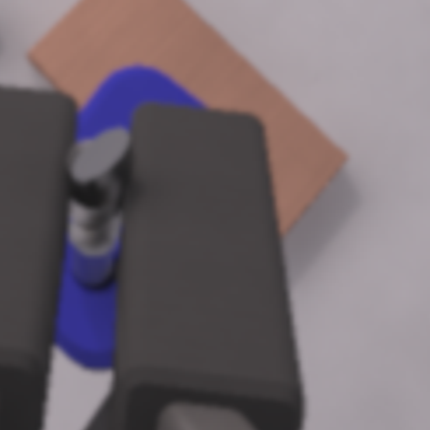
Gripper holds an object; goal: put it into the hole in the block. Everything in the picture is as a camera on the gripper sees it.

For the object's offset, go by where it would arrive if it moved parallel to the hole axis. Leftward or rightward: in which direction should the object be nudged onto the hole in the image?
Rightward
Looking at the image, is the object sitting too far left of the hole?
Yes
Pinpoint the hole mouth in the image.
(97, 266)
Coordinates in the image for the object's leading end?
(91, 263)
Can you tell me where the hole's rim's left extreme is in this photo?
(75, 266)
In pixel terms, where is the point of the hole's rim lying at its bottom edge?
(97, 291)
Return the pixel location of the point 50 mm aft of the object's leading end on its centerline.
(99, 175)
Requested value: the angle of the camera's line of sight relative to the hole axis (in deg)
5°
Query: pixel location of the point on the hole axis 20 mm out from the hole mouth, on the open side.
(95, 242)
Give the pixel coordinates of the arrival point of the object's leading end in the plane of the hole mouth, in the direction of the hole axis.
(91, 263)
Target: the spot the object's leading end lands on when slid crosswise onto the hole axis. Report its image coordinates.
(97, 266)
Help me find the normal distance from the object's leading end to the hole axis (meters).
0.0007 m
